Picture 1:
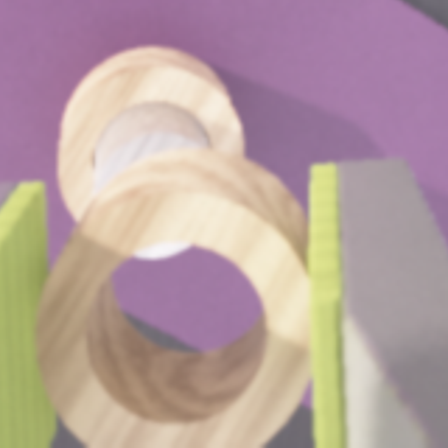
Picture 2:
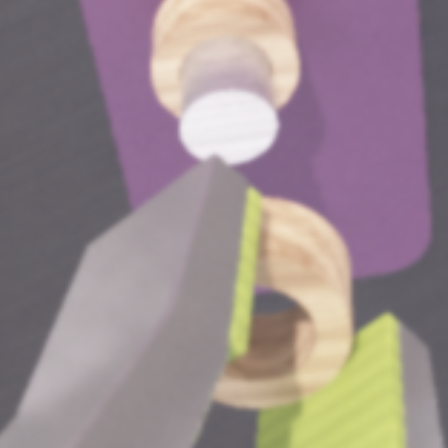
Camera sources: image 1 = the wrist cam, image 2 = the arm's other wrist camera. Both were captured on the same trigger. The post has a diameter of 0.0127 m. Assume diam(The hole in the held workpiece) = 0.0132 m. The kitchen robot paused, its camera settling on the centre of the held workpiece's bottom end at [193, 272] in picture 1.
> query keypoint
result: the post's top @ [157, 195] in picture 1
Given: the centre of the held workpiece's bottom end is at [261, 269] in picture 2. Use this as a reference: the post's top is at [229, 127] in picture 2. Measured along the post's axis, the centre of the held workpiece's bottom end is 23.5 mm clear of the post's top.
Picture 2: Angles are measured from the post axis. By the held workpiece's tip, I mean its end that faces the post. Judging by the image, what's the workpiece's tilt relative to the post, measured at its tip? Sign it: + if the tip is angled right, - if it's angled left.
7°
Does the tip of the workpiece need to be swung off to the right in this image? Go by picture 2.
No.
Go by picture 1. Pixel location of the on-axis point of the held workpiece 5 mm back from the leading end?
[185, 301]
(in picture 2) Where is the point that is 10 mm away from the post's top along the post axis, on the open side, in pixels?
[231, 183]
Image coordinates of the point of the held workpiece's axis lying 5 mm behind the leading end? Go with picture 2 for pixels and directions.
[258, 301]
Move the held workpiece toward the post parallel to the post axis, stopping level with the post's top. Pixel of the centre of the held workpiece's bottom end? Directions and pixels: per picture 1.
[175, 173]
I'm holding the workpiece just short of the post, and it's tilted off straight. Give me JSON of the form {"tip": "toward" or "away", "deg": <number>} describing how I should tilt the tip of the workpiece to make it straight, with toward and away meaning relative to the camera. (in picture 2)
{"tip": "toward", "deg": 9}
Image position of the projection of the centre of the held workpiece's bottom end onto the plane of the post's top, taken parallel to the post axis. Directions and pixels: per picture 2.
[250, 127]
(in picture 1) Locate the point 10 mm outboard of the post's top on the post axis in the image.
[161, 234]
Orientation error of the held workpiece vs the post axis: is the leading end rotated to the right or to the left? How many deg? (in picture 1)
right, 11°
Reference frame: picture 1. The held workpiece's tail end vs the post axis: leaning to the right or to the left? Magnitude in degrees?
left, 11°
